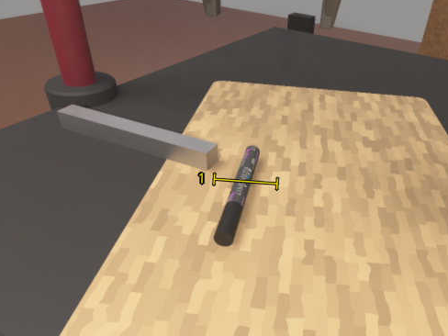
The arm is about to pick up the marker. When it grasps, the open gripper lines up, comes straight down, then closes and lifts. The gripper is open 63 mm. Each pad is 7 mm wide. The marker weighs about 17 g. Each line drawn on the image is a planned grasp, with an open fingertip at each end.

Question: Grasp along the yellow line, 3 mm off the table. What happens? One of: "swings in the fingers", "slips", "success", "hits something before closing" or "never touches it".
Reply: success
